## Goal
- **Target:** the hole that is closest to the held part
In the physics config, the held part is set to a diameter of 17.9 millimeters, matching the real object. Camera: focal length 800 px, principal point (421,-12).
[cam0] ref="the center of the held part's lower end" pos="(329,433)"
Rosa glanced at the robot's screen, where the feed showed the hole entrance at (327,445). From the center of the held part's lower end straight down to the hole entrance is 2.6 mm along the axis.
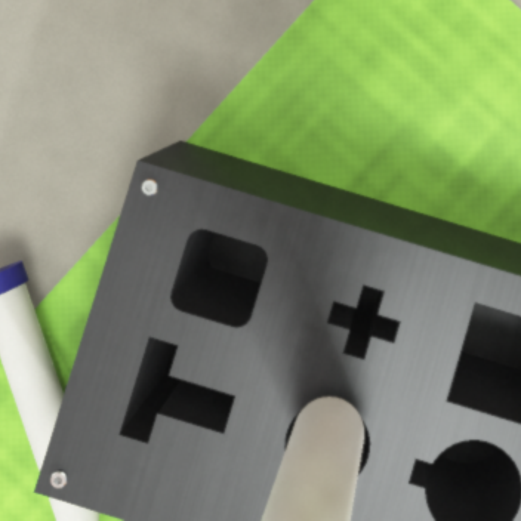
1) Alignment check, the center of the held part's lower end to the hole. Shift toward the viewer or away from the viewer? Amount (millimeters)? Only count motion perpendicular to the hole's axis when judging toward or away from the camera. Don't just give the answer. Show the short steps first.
Tip at (329,433), hole at (327,445)
Gap along the axis ≈ 2.6 mm
Pushed straight in, it lands at (330,427)
Its miss has a component of 17.3 px toward the viewer
Scale that way ≈ 3.98 px/mm
Offset = 17.3 / 3.98 = 4.3 mm
Answer: away, 4.3 mm
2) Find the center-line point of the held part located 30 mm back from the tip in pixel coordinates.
(311,502)
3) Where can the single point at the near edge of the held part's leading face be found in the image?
(337,397)
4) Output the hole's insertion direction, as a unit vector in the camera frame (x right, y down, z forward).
[0.00, 0.05, 1.00]
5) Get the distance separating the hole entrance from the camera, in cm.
23.9 cm
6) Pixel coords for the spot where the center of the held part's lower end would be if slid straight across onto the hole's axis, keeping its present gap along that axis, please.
(326,450)
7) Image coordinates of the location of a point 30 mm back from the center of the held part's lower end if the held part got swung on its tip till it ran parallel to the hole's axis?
(312,502)
